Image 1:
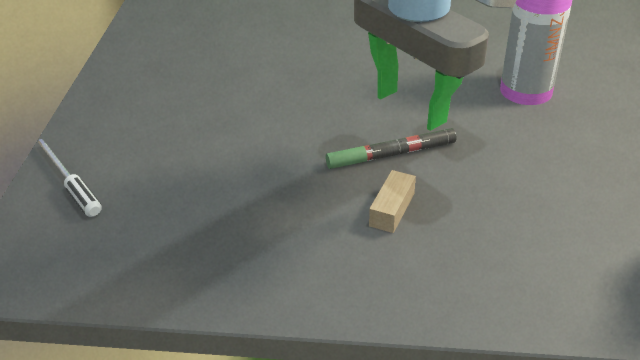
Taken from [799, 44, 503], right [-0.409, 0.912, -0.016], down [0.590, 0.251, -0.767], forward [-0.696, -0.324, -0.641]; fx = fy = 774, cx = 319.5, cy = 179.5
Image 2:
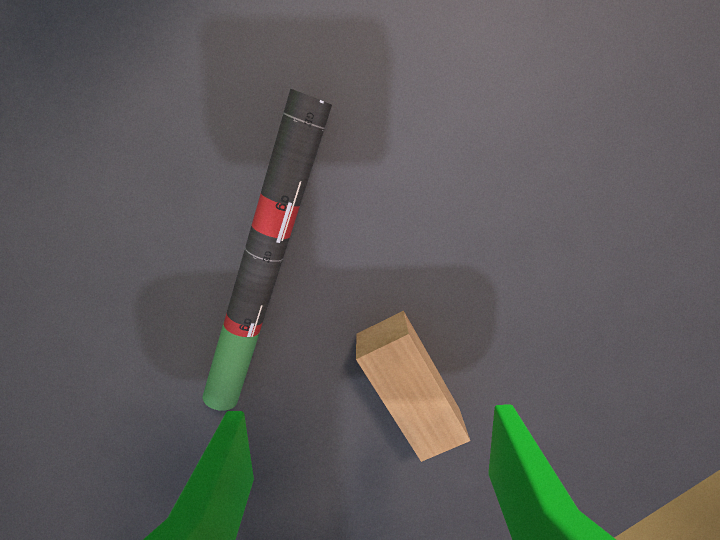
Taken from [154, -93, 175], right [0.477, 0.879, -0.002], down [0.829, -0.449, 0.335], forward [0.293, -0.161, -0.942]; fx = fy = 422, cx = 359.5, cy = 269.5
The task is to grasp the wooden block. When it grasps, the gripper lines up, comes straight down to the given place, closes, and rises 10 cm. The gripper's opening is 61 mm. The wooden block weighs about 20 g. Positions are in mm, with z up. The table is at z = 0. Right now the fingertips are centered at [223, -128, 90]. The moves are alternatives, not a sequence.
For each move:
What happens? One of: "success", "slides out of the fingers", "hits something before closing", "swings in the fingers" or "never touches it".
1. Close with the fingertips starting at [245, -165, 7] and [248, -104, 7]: success
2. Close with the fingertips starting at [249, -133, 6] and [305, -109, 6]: hits something before closing
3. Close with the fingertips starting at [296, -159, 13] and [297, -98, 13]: success
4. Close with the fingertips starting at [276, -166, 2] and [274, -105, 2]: success
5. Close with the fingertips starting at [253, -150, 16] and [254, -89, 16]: success
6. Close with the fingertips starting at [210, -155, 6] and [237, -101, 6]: slides out of the fingers
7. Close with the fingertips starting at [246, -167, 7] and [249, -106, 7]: success
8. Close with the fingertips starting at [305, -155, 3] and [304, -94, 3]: success
